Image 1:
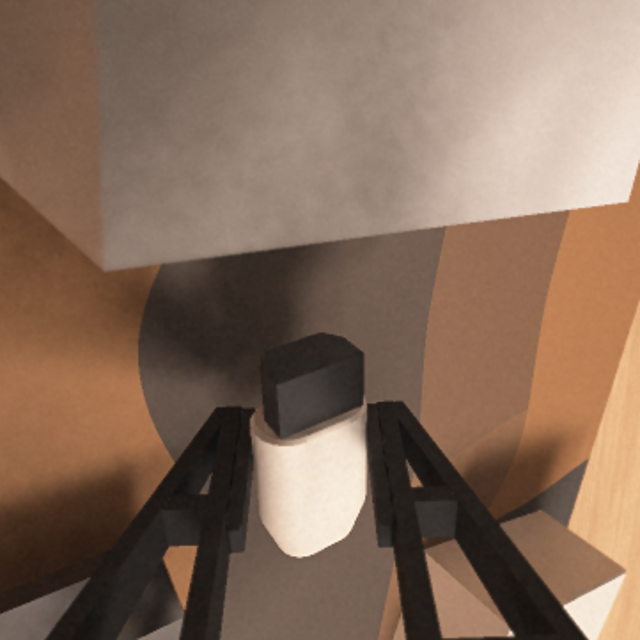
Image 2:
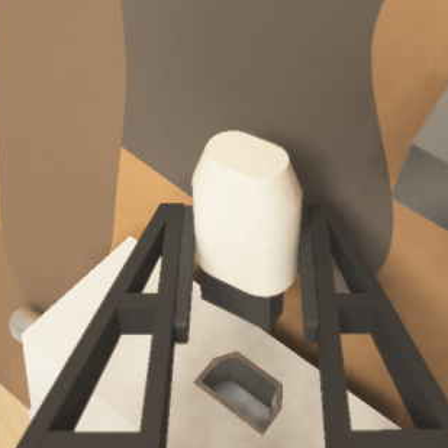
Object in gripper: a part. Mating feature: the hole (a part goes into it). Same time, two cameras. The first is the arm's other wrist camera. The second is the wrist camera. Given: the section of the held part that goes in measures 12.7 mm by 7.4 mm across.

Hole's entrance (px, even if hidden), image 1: (302, 186)
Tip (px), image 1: (306, 353)
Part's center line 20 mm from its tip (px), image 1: (311, 472)
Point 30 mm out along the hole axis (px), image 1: (282, 420)
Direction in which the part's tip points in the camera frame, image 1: [-0.03, -0.88, -0.48]
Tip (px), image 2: (246, 299)
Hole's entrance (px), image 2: (243, 387)
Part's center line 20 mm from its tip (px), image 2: (246, 212)
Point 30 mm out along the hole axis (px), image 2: (268, 293)
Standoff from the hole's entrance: 22 mm
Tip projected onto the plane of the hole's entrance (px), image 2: (231, 367)
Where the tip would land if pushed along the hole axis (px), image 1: (322, 181)
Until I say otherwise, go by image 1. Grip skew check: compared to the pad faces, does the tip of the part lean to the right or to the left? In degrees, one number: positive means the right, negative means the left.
0.0
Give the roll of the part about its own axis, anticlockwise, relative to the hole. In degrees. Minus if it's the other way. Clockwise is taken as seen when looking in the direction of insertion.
4.5
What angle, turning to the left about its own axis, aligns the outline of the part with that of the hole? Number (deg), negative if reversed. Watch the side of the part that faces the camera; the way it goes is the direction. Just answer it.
-4.5
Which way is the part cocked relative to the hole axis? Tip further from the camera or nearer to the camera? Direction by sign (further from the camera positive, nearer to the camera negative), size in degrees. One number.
-6.0
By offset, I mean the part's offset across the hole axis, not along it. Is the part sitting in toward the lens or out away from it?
out
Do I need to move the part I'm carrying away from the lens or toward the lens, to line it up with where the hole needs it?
I need to move it toward the lens.
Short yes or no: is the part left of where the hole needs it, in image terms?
No
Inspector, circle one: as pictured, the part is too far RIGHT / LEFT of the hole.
Right
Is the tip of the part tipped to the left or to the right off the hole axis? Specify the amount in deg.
6.9 degrees left
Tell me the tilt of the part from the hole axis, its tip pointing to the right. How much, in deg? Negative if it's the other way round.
-6.9
